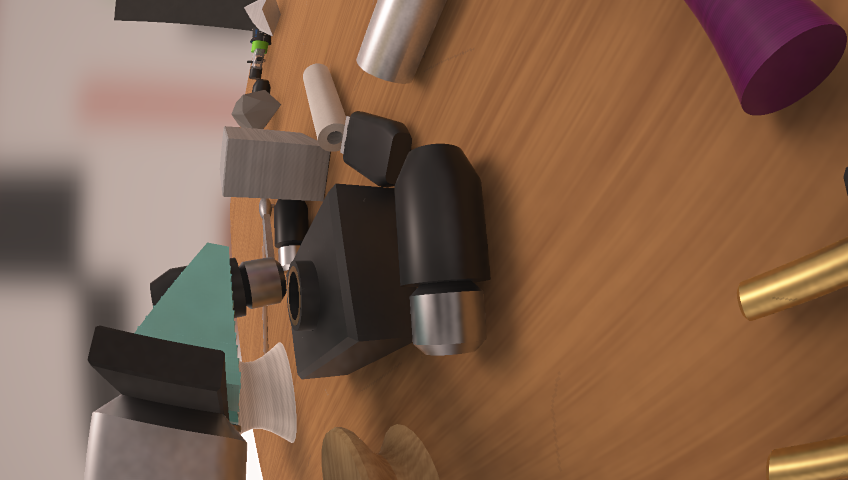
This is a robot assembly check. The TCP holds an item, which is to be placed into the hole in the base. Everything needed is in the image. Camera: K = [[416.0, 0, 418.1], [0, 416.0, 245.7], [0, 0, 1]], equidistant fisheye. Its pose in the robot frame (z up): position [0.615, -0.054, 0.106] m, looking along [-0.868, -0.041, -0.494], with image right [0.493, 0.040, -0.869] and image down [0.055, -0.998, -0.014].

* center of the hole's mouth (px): [293, 295]
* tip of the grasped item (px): [281, 278]
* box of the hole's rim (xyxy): [288, 271, 299, 320]
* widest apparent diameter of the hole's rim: 49 px
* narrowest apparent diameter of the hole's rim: 10 px
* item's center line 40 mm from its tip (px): [158, 302]
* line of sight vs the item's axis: 77°
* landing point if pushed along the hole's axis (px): [292, 278]
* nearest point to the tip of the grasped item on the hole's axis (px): [282, 296]
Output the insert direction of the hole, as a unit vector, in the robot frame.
[0.00, 0.00, -1.00]
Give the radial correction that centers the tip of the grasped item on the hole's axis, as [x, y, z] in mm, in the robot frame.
[1.4, -5.3, 0.0]
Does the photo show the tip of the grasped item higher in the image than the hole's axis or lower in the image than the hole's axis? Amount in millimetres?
higher, 6 mm
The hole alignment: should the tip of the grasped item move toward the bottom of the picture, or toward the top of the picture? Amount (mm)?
down, 6 mm
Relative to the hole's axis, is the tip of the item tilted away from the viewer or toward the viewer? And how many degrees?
away, 3°
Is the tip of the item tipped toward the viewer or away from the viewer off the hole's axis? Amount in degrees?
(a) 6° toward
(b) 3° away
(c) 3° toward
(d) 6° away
b
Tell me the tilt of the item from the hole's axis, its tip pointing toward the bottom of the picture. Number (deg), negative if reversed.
-10
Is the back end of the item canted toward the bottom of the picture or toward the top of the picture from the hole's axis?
down
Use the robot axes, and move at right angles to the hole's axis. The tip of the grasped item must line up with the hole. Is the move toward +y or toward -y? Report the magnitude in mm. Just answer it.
-y, 5 mm
